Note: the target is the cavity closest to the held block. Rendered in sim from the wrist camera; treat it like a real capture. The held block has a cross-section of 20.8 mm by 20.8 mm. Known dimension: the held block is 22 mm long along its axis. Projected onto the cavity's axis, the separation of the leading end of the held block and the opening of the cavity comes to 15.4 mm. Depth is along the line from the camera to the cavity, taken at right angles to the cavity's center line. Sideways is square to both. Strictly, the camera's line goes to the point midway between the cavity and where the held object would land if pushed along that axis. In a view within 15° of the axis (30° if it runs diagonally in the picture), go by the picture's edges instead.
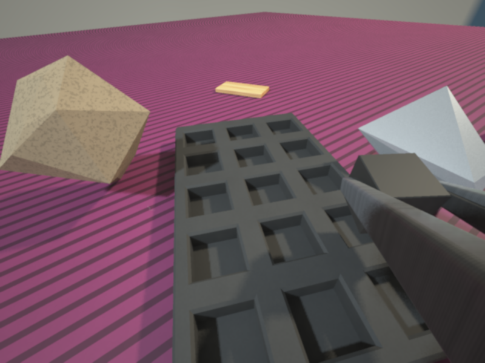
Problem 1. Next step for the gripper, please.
Tilt the held block's top 4° to the left and 5° away from the viewer, pivoting on its lower end. Roll it 12° anticlockwise, as seen from its top. Move the held block 4.4 mm to the left and 5.6 mm away from the viewer. Then slide it straight in.
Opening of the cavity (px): (357, 221)
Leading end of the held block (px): (375, 210)
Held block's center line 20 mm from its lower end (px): (398, 176)
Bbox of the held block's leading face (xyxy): [341, 190, 414, 234]
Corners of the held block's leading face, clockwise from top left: (341, 192), (389, 190), (414, 232), (359, 234)
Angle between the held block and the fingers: 63°
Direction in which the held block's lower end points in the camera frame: [0.04, 0.68, 0.73]
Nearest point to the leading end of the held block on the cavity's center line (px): (368, 198)
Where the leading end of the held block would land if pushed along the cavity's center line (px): (363, 233)
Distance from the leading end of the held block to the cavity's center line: 7.2 mm
